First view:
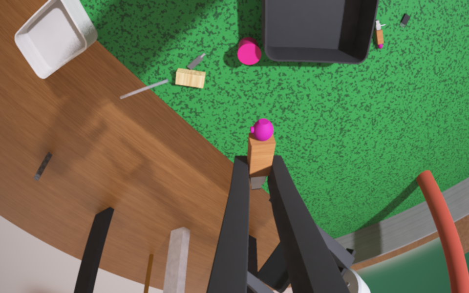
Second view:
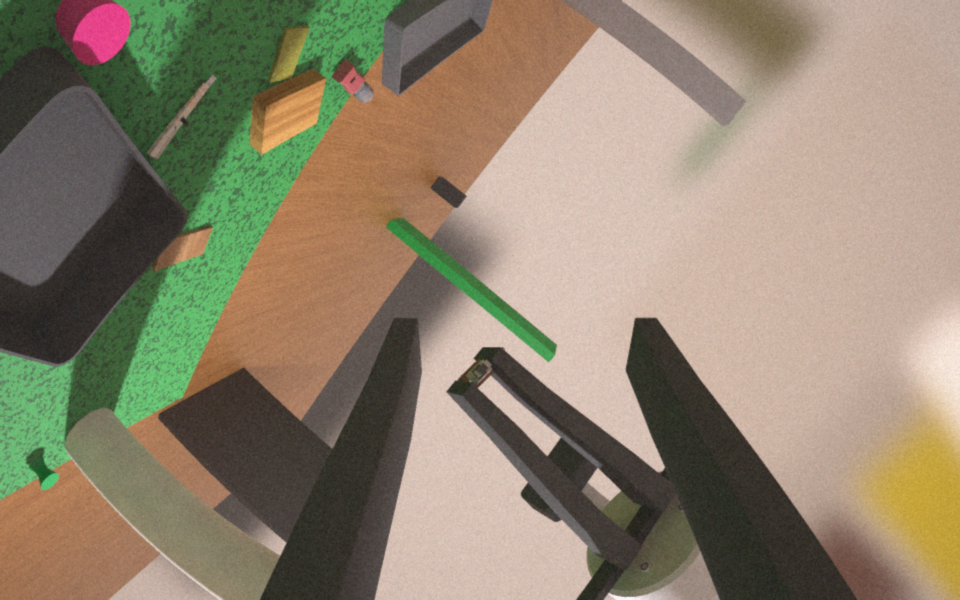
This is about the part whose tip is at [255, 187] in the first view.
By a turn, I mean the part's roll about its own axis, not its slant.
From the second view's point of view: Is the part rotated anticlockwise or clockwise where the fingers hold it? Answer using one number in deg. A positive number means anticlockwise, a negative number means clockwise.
-7

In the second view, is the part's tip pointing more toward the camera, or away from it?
Toward
